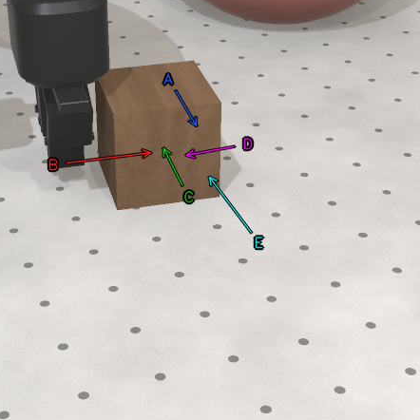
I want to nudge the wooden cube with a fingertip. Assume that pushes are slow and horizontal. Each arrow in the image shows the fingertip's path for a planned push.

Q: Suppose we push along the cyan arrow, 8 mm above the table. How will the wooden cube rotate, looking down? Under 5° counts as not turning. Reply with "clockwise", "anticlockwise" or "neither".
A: anticlockwise
